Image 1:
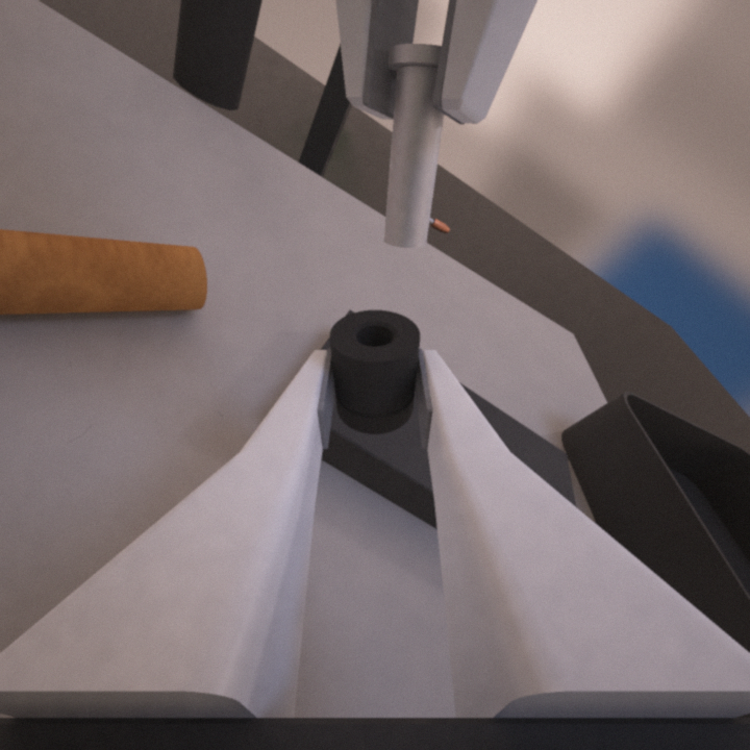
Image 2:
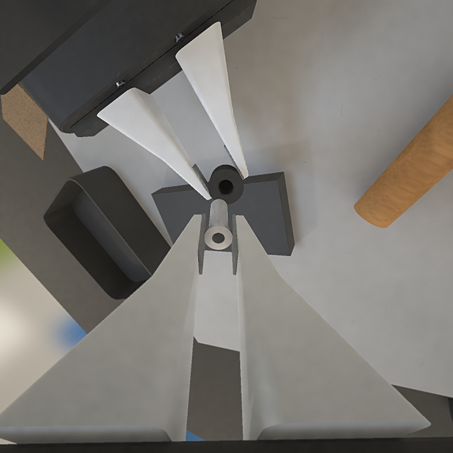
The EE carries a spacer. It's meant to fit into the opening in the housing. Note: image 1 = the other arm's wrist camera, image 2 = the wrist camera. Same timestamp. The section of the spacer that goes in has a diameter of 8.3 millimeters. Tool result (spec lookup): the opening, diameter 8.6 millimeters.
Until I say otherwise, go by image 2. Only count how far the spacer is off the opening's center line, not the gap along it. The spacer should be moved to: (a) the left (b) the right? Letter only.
b
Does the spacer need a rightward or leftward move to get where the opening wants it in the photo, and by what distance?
Rightward, 3.6 mm
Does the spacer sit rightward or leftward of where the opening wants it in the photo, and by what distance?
Leftward, 3.6 mm
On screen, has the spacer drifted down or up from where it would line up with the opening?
Down
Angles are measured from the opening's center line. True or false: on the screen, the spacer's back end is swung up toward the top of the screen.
False
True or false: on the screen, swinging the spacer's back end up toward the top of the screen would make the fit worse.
False
